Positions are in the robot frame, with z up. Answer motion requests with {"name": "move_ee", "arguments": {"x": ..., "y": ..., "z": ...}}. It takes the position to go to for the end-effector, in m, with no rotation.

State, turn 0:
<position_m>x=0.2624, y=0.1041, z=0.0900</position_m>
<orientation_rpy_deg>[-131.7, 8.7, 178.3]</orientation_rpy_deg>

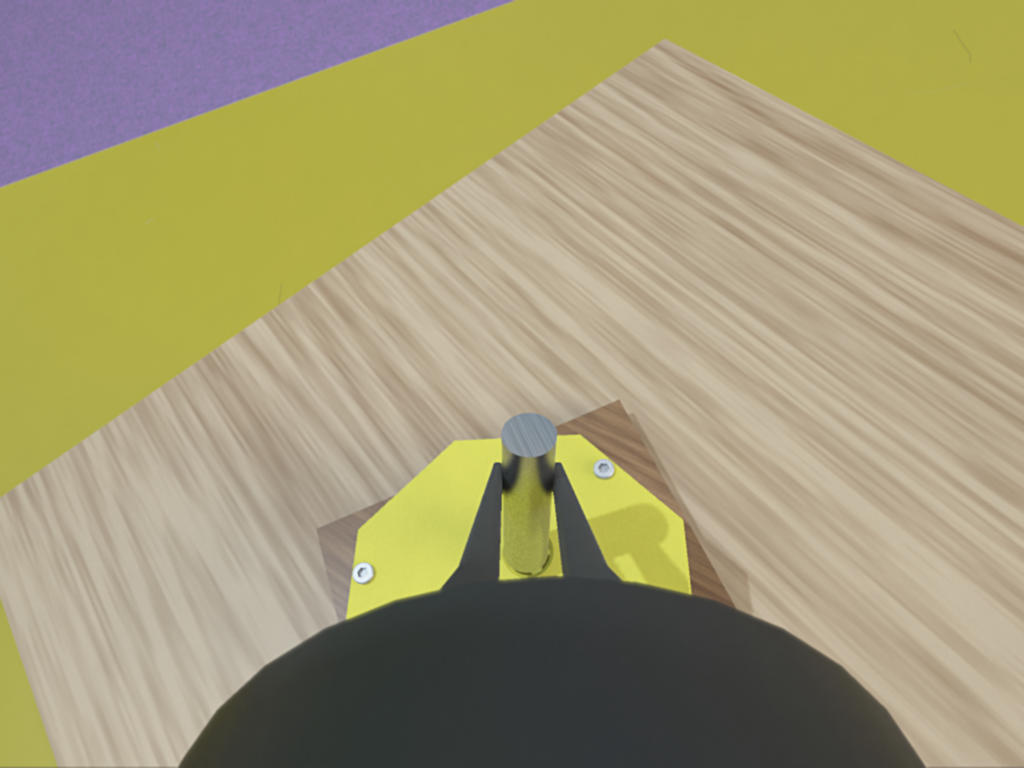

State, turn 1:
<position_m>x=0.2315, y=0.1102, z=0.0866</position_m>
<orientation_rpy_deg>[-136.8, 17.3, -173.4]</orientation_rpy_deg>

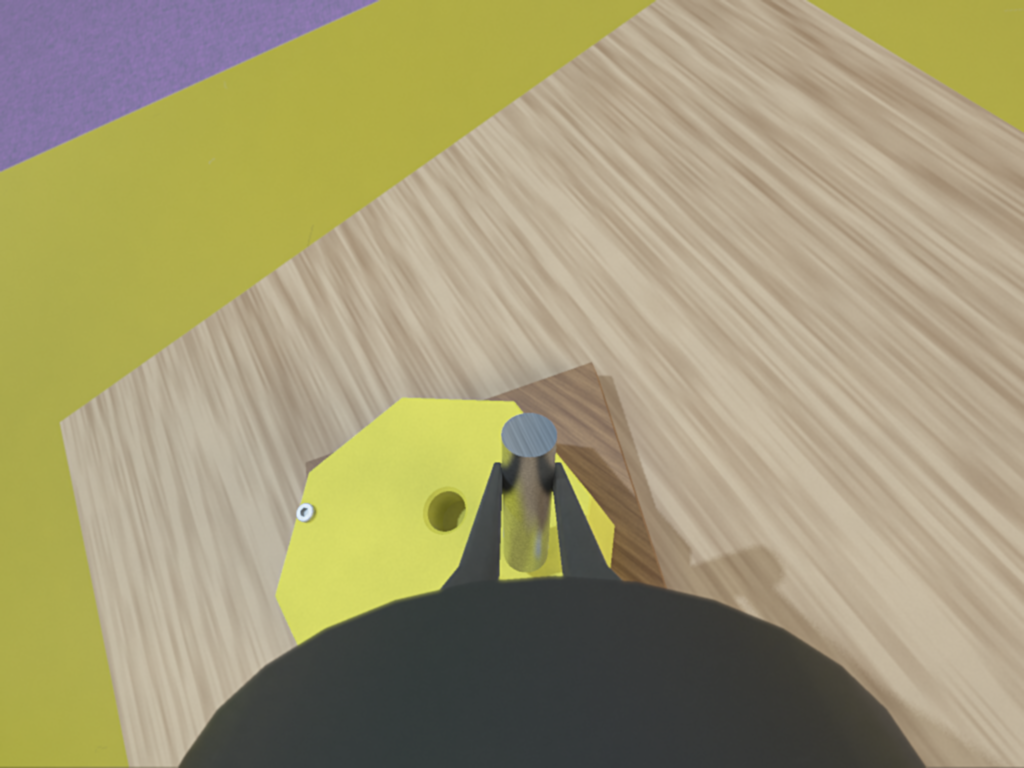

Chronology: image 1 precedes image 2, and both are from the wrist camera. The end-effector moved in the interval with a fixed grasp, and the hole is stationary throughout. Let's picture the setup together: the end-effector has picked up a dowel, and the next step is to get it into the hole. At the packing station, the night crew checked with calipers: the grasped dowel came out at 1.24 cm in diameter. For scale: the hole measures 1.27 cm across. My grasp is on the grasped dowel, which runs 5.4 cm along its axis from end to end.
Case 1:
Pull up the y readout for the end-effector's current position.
0.1102

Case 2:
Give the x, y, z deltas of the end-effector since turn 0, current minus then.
x=-0.0309, y=0.0061, z=-0.0034
